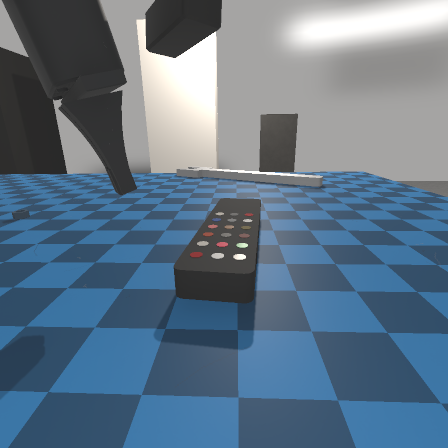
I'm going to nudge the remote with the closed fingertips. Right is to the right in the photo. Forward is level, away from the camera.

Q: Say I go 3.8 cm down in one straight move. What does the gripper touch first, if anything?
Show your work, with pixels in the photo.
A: Path of the gripper's tip: [126, 190] to [133, 245]
Height above the table: 4.6 cm to 0.8 cm
Nothing is in the way.
Answer: Nothing
